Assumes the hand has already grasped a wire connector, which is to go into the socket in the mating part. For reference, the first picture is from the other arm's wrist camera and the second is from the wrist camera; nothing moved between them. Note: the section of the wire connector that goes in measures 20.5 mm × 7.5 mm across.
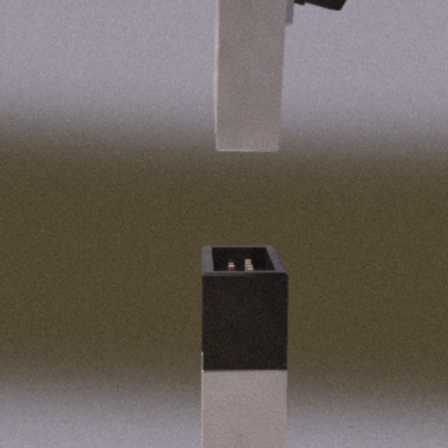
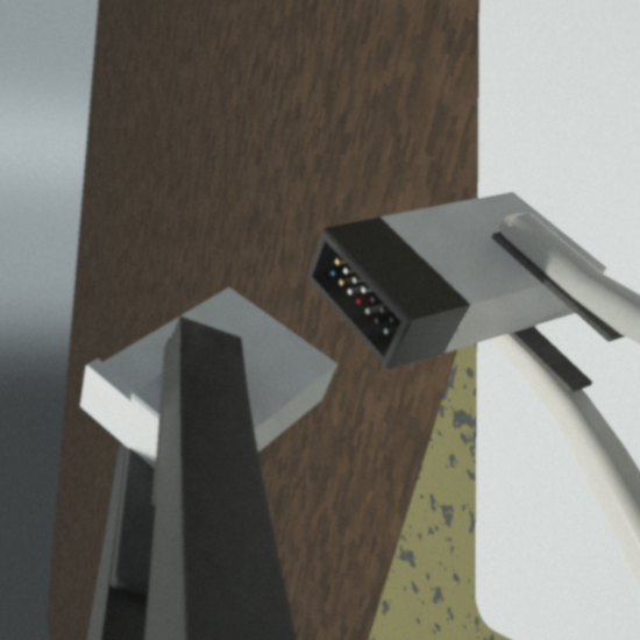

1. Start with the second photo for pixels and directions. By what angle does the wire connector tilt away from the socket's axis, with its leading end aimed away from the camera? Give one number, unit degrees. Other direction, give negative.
14
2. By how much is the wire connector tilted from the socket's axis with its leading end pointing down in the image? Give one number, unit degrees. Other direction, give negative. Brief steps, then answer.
Leading end at [276, 341]
20 mm back along its center line: [188, 403]
If it were straight, that would be at [157, 372]
The difference has a component of 36.2 px down in the image
At about 7.31 px/mm, that's 36.2 / 7.31 = 5.0 mm
Its tail end leans asin(5.0 / 20) = 14° that way, so its leading end points up in the image
Answer: -14
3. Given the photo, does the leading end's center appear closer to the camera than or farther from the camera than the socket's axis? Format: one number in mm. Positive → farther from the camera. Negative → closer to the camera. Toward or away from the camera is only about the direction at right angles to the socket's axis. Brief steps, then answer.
The second photo: leading end at [276, 341], socket at [353, 297]
The first photo: leading end at [244, 120], socket at [241, 258]
Let g be the gap along the axis, d the offset away from the second photo's camera, and s the offset downward in the second photo
s ≈ 3.8 mm
In the second photo it looks 12.6 mm out along the axis: 0.79 g + 0.62 d - 0.01 s = 12.6
In the first photo it looks 0.2 mm across the axis (right is positive): -0.79 d - 0.61 s = 0.2
Solving: g = 18.5 mm, d = -3.2 mm
Answer: -3.2
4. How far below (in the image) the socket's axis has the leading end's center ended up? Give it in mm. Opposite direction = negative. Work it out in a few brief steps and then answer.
Leading end at [276, 341], socket at [353, 297]
Gap along the axis ≈ 18.6 mm
Pushed straight in, it lands at [371, 316]
Its miss has a component of 23.2 px down in the image
Scale that way ≈ 6.19 px/mm
Offset = 23.2 / 6.19 = 3.7 mm
Answer: 3.7
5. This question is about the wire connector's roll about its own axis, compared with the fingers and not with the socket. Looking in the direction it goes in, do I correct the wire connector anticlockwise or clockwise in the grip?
clockwise
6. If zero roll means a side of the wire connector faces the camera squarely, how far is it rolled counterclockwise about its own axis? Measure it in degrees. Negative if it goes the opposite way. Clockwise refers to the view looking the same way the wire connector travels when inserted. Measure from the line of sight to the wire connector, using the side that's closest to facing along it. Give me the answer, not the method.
26
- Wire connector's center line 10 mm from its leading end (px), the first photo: [247, 43]
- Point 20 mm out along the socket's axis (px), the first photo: [242, 108]
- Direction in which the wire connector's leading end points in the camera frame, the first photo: [-0.02, 0.85, 0.53]
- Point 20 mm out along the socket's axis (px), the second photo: [251, 322]
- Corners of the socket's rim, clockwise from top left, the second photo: [324, 240], [401, 321], [384, 357], [311, 276]
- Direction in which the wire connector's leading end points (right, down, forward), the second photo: [0.66, -0.42, 0.62]
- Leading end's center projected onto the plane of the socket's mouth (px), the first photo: [243, 263]
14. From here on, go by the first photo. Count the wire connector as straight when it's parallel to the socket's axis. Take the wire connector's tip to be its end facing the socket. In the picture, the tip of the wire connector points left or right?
left
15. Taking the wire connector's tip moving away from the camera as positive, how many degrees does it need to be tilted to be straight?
-20°
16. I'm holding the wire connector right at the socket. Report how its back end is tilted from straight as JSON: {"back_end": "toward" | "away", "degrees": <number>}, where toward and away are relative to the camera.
{"back_end": "toward", "degrees": 20}
